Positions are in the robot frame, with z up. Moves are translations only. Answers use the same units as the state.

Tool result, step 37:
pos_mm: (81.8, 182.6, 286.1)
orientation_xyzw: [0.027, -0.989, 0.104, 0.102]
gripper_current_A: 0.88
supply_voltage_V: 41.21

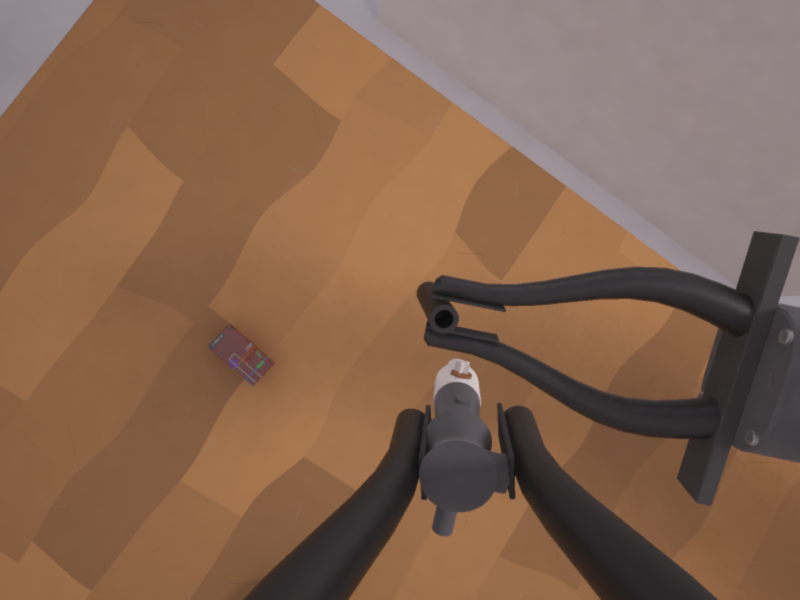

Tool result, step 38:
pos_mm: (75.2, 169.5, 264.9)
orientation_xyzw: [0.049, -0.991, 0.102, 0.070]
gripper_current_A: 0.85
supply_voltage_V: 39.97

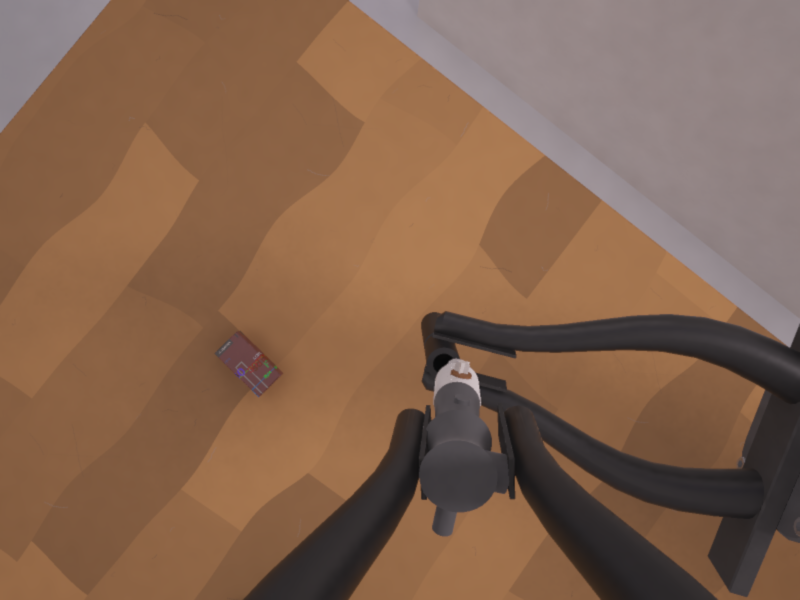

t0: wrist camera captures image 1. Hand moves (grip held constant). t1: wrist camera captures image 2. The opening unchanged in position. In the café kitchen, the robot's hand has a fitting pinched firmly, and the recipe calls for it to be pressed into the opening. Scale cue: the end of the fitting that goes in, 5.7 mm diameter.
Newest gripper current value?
0.85 A
